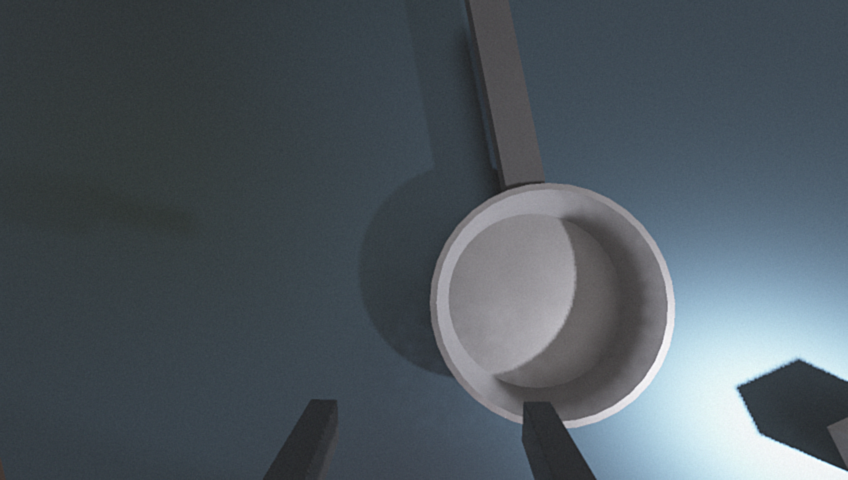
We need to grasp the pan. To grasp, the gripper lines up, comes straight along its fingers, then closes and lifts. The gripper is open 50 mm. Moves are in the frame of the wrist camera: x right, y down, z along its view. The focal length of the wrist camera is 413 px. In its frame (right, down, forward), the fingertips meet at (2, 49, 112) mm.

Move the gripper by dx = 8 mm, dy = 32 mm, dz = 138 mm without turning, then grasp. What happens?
A finger hits the pan on the way in.
